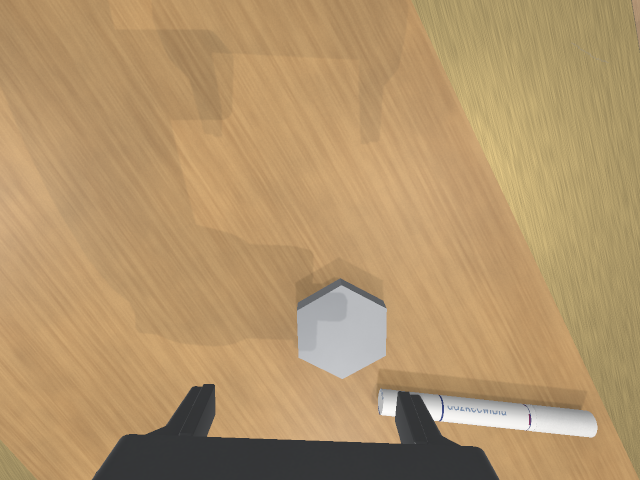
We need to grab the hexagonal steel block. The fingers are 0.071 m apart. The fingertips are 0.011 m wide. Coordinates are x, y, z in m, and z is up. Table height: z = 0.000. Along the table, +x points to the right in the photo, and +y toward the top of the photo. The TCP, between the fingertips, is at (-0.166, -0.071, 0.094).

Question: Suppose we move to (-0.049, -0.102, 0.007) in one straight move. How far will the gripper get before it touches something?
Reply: All the way
